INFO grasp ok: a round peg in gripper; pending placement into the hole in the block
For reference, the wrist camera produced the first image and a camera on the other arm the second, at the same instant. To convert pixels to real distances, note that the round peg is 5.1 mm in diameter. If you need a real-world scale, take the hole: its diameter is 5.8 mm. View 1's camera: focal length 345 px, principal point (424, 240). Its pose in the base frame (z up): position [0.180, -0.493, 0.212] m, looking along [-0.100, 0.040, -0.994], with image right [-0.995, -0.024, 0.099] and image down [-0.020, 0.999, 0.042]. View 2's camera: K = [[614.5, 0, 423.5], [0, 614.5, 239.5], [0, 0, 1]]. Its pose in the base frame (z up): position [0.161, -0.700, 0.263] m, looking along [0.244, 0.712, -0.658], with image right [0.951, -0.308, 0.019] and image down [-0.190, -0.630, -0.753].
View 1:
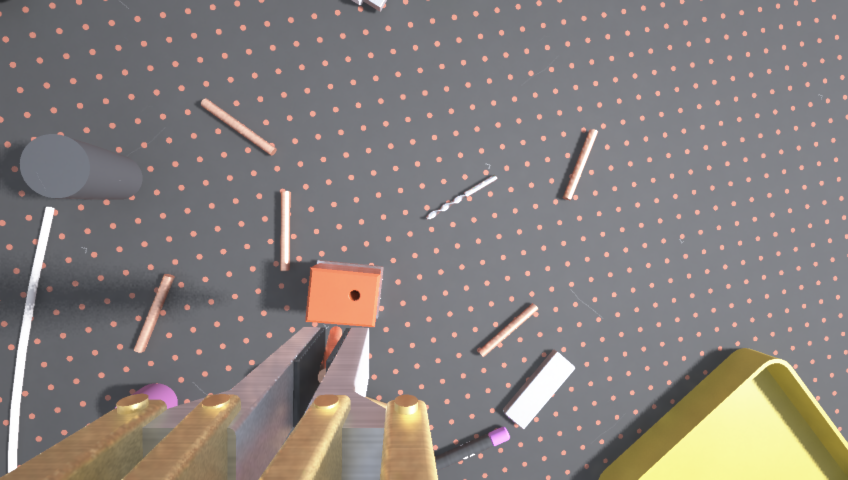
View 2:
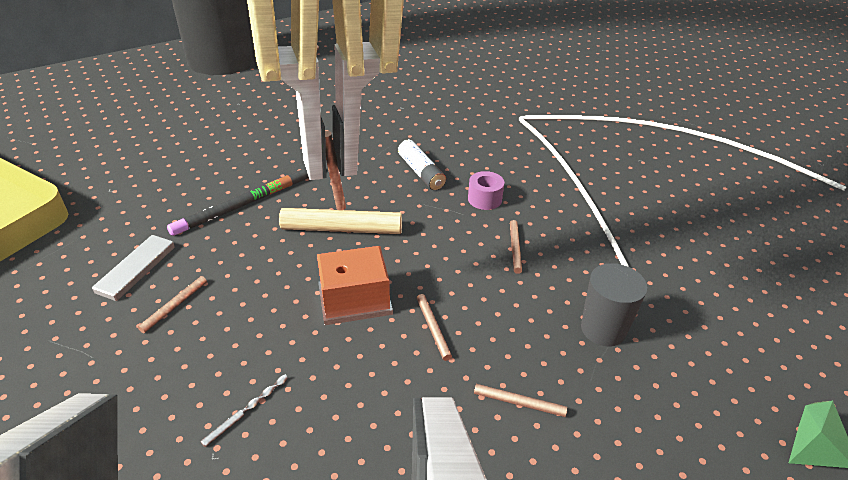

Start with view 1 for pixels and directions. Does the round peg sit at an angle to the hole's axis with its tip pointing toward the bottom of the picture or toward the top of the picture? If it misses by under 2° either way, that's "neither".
neither
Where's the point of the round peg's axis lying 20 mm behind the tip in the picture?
(332, 347)
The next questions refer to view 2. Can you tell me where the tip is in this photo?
(341, 207)
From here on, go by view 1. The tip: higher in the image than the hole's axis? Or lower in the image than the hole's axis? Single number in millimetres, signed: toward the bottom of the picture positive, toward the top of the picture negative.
+8
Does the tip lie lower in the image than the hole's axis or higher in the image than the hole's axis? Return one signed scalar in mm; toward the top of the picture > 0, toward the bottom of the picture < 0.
-8
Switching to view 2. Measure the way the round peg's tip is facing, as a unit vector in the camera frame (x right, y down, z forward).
[0.06, 0.72, 0.69]
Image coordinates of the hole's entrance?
(341, 269)
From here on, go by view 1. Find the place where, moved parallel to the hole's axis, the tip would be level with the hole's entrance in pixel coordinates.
(346, 311)
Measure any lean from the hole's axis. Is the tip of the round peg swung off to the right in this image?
No.
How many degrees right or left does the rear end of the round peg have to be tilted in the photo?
5° left.
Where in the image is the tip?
(335, 332)
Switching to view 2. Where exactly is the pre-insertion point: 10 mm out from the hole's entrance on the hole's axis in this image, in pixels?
(340, 255)
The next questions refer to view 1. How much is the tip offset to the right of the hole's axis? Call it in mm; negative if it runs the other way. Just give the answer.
-4
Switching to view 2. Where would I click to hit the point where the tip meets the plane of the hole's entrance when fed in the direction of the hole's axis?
(345, 257)
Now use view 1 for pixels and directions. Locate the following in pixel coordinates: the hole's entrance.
(354, 295)
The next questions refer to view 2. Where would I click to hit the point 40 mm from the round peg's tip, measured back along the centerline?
(328, 144)
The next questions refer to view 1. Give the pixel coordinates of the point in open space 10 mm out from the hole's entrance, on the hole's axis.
(352, 299)
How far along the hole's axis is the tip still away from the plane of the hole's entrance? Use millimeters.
36 mm
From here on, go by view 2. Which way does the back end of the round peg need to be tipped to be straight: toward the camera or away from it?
The back end needs to be tipped away from the camera.
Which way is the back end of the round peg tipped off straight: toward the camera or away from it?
The back end is tipped toward the camera.
